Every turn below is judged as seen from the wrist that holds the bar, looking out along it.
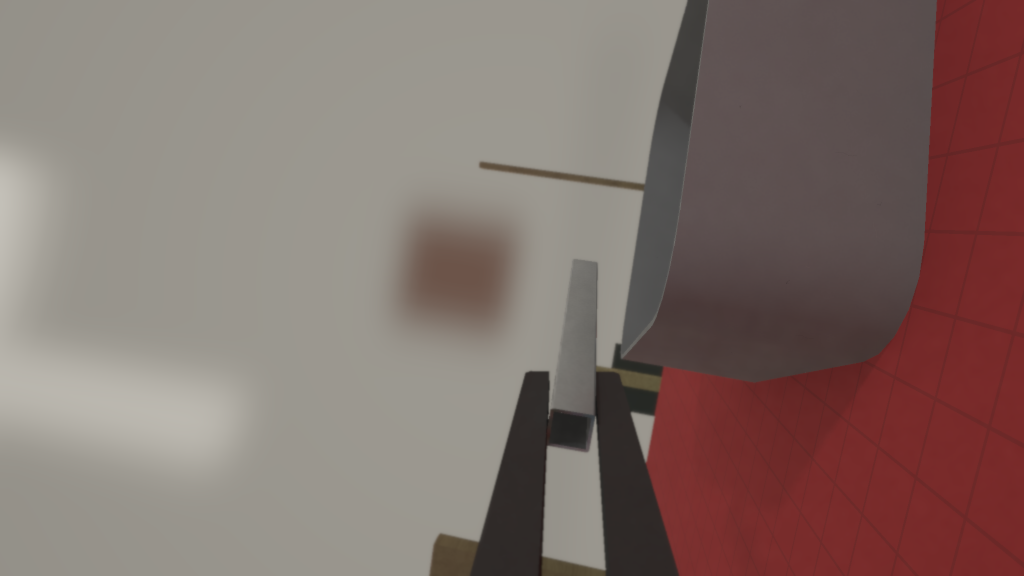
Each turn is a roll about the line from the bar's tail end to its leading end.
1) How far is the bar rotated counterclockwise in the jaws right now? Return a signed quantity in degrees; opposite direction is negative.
-8.2
